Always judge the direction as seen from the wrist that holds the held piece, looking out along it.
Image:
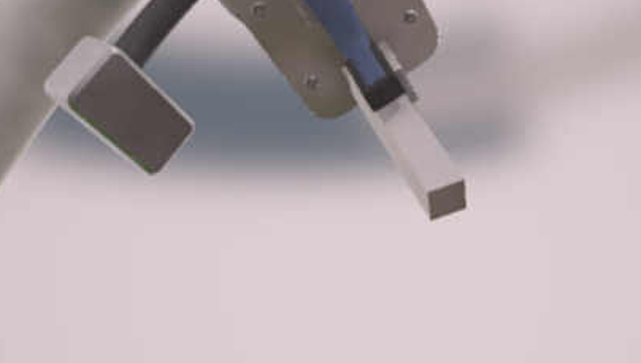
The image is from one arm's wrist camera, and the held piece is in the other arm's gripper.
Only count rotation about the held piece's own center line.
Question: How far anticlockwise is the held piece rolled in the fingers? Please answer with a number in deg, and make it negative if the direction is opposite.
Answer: 20

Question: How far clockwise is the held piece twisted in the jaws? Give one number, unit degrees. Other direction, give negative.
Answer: -20
